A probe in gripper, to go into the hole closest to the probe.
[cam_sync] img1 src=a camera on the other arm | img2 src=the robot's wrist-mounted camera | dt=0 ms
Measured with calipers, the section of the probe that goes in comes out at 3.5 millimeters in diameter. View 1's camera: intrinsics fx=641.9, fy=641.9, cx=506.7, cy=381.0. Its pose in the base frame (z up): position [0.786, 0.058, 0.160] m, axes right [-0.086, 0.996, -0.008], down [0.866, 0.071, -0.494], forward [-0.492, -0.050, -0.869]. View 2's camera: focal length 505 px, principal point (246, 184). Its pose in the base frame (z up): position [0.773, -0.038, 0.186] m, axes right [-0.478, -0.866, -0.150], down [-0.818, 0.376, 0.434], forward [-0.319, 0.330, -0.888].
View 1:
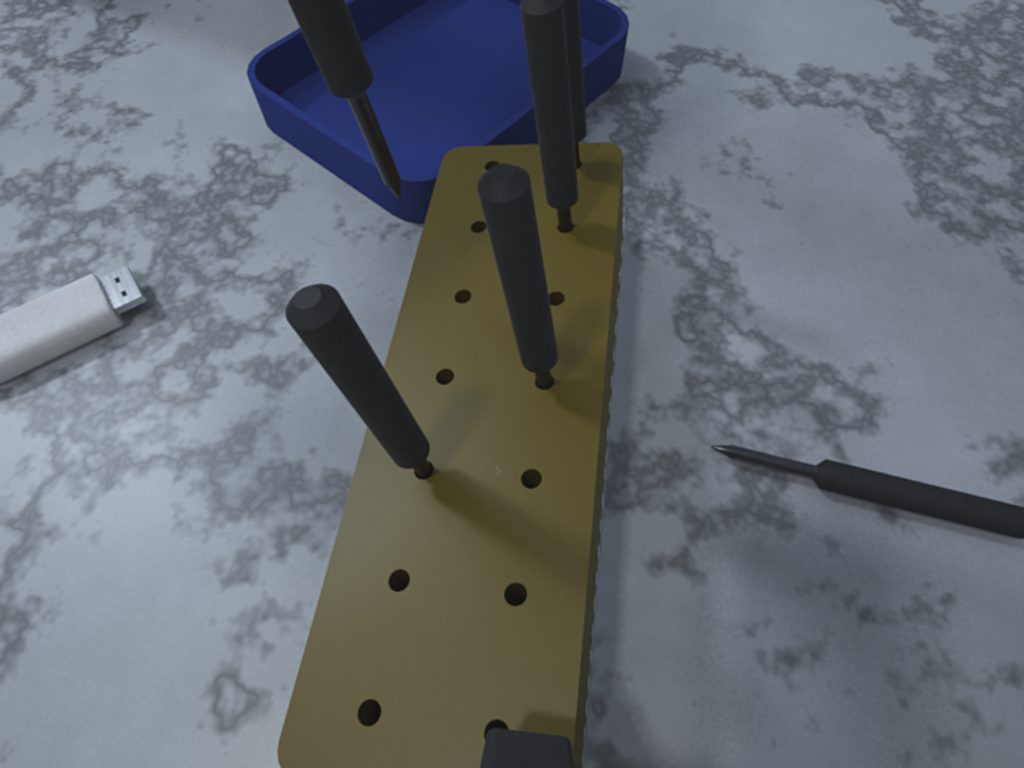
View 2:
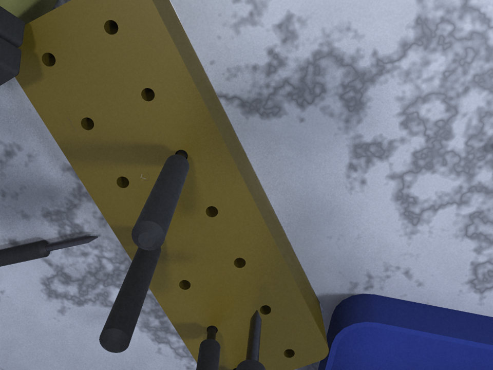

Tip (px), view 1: (399, 197)
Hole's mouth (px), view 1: (462, 296)
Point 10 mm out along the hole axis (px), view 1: (453, 270)
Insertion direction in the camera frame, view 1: [0.15, 0.51, 0.85]
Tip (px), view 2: (256, 310)
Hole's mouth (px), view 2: (239, 262)
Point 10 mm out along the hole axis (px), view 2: (239, 277)
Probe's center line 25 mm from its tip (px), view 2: (251, 363)
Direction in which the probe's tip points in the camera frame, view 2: [0.07, -0.32, 0.94]
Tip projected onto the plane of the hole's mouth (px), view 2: (256, 257)
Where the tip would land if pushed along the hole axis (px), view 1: (437, 293)
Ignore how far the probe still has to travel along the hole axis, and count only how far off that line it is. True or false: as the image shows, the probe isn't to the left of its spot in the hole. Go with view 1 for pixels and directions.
False
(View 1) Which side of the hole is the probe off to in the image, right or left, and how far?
Left, 5.7 mm
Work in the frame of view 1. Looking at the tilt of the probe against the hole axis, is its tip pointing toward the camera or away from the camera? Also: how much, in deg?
Away, 5°
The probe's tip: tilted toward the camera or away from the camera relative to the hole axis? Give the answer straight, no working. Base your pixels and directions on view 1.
Away
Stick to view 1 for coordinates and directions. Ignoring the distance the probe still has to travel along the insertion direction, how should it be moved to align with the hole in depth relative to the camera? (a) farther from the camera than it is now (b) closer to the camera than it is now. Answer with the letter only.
b
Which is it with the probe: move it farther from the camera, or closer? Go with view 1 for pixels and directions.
Move it closer to the camera, 3.6 mm.
